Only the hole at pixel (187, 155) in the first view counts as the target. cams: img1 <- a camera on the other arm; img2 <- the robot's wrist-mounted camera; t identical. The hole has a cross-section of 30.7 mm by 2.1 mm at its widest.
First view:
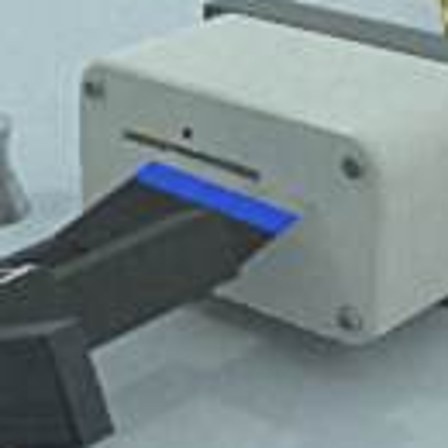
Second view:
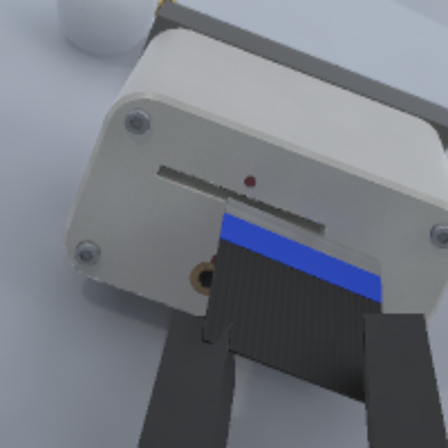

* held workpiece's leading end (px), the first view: (237,177)
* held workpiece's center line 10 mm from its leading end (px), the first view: (201,205)
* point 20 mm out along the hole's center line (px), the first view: (107,189)
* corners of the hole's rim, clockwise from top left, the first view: (122,129), (258,172), (258,183), (122,139)
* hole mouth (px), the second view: (241,201)
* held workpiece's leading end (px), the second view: (304,230)
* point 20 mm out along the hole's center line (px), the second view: (230,266)
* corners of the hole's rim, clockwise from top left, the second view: (160,165), (326,226), (321,236), (156,175)
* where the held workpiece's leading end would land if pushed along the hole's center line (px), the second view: (304,226)
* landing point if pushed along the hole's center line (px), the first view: (241,175)

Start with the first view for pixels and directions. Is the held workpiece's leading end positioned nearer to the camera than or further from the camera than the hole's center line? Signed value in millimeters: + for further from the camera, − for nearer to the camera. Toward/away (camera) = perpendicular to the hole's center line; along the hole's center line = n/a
-9.8

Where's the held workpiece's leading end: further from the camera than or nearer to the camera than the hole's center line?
nearer

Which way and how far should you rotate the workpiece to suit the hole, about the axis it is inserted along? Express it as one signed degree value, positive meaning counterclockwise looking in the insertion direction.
+5°

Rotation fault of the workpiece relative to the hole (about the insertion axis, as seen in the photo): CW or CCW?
CW

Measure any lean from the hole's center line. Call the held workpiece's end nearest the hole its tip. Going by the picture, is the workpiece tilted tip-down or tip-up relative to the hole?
tip-up

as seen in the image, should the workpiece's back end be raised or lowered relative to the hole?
it should be raised.

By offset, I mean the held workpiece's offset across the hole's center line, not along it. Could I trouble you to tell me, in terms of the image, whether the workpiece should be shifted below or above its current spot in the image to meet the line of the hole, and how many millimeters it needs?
Above, 6.7 mm

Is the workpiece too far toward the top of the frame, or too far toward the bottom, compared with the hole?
Too far toward the bottom

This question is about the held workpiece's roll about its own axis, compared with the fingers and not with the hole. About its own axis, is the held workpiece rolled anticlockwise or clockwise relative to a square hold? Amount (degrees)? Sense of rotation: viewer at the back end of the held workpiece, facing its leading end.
clockwise, 28°
